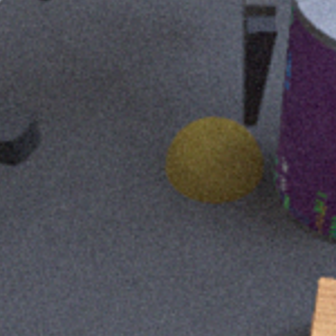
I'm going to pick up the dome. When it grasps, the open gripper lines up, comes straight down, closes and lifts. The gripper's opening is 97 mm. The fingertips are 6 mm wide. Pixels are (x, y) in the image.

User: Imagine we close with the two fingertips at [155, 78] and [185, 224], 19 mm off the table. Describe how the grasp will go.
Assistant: The fingers miss it, and close on air.
